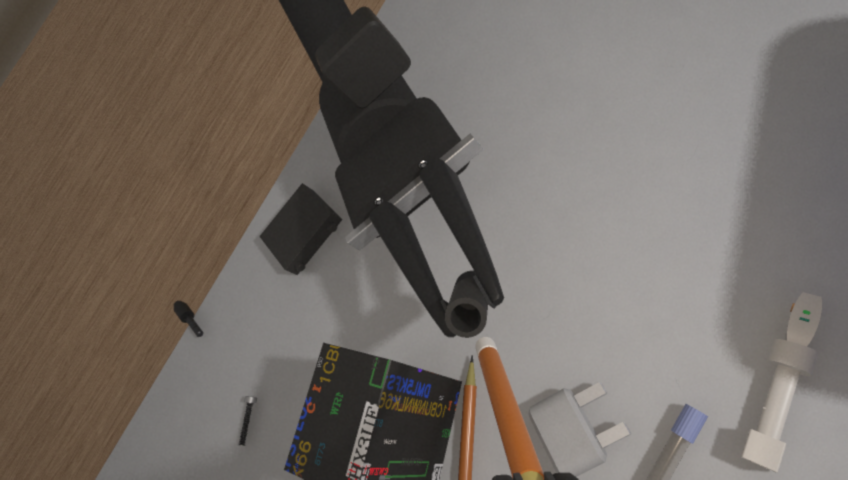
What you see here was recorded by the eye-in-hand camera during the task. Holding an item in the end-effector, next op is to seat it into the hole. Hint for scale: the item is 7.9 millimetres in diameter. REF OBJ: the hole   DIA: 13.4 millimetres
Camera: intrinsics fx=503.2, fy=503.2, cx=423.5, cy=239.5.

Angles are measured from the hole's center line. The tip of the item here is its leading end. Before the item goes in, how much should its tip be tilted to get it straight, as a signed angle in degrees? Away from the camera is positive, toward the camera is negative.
+2°
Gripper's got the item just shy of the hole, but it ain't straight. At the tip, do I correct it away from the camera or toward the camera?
Away
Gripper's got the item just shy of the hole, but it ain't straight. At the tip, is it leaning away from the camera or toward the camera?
Toward
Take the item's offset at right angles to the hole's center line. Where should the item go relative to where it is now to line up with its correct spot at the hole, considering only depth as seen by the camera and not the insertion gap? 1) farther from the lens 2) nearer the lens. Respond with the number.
2
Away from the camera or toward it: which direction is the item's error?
Away from the camera.
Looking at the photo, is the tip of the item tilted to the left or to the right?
To the left.
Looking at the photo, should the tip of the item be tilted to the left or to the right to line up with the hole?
To the right.
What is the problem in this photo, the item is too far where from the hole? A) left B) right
B
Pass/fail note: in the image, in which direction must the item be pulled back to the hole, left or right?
Left
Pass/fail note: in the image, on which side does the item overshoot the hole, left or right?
Right
